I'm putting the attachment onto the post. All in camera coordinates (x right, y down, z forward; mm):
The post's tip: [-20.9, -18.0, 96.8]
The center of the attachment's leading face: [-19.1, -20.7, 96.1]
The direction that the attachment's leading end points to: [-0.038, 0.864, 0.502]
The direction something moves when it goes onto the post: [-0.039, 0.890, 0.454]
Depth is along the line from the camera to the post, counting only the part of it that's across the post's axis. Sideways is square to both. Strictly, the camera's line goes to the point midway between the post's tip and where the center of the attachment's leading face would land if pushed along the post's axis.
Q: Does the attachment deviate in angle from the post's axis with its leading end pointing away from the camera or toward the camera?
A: away
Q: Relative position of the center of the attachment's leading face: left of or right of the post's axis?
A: right
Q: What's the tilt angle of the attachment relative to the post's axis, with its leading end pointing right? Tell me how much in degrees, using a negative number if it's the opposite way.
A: 1
